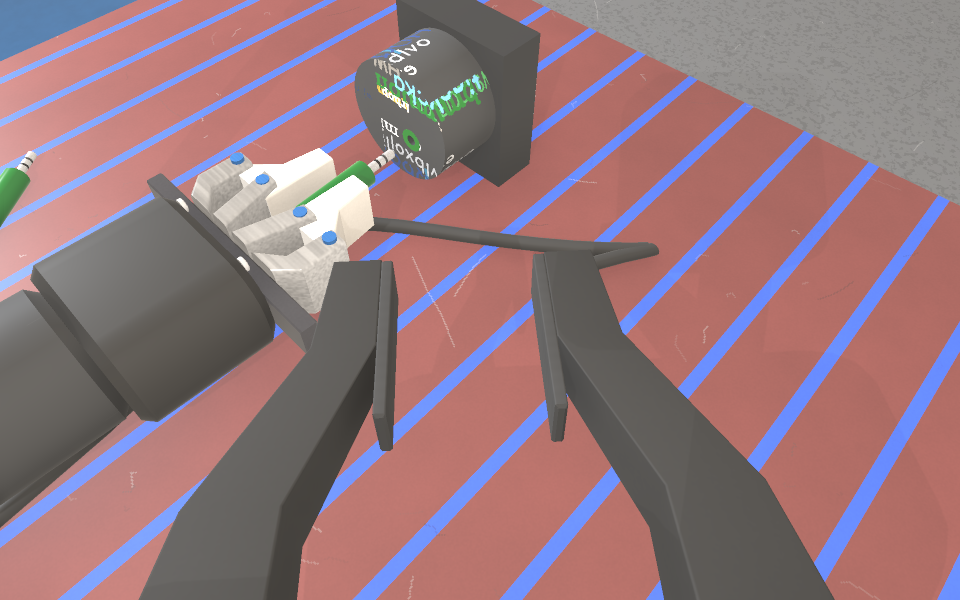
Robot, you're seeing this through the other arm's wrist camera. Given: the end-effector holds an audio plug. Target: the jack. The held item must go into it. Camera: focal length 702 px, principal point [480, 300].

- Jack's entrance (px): [411, 140]
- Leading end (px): [392, 152]
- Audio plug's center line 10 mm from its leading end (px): [373, 166]
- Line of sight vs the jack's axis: 60 deg
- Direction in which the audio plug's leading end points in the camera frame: [0.63, -0.61, 0.47]
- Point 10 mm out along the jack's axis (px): [391, 153]
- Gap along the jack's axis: 10 mm
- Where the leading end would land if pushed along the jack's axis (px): [411, 140]
